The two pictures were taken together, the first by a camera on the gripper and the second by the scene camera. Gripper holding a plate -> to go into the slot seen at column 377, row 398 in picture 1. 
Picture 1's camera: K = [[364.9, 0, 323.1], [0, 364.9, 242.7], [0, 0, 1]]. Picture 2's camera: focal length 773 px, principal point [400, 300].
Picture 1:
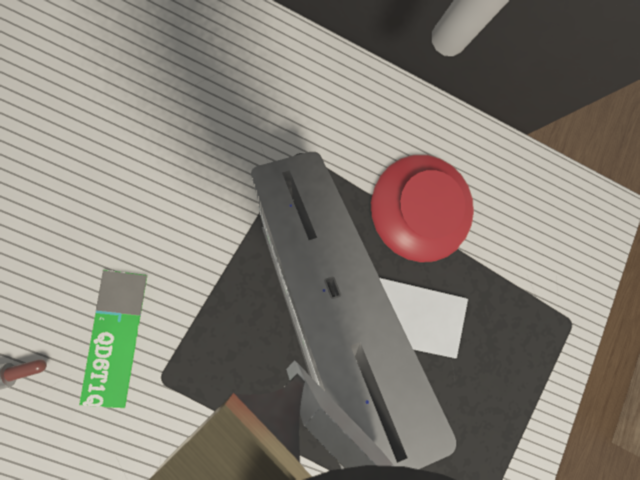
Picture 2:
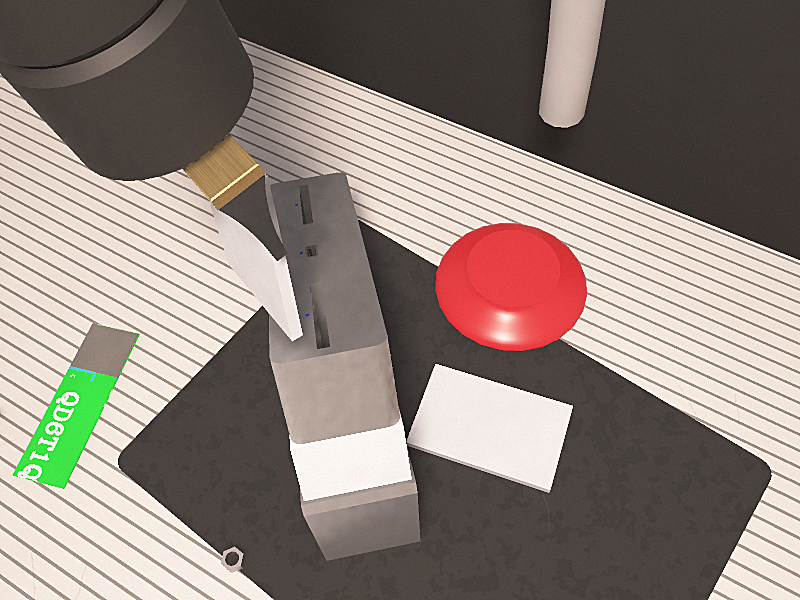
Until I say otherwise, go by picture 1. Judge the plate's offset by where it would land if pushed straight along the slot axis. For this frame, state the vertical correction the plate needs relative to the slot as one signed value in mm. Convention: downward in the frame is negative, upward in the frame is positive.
+6.5 mm

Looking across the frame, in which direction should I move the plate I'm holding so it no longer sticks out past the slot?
To the right.

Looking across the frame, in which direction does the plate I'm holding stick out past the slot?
To the left.

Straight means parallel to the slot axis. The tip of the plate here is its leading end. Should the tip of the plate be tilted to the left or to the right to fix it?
The tip should be tilted to the right.

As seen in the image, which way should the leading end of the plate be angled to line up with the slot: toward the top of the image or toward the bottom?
bottom

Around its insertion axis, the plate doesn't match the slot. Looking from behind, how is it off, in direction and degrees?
Counter-clockwise by 26°
